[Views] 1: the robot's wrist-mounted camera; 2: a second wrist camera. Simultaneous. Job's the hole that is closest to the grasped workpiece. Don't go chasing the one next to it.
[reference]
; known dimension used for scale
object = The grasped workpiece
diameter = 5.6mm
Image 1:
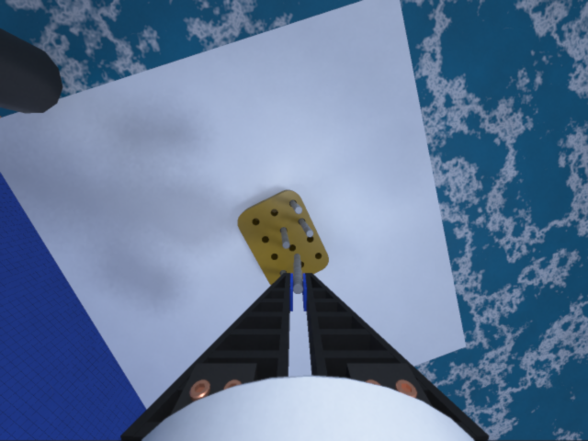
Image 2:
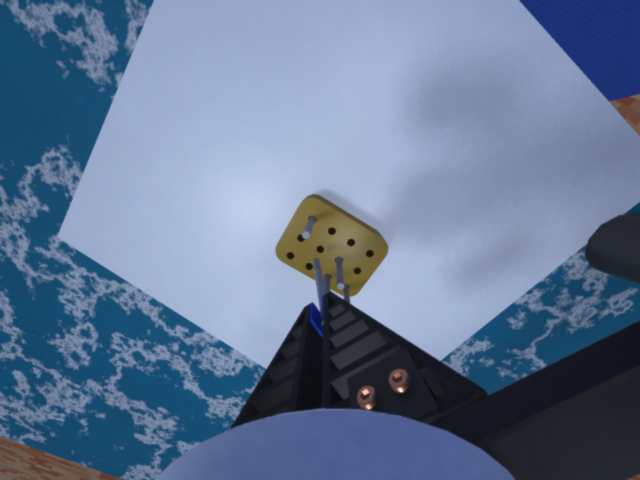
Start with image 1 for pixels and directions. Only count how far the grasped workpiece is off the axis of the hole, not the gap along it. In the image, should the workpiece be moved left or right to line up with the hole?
Left
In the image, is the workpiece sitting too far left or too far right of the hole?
Right
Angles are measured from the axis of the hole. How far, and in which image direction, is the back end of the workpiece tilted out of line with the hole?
4° to the left
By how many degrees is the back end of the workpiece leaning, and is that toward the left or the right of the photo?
4°, toward the left.
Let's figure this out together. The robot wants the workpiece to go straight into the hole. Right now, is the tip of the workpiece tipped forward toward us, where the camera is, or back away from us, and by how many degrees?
Back away from us, 8 degrees.
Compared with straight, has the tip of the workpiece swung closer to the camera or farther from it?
farther
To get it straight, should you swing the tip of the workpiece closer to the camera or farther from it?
closer
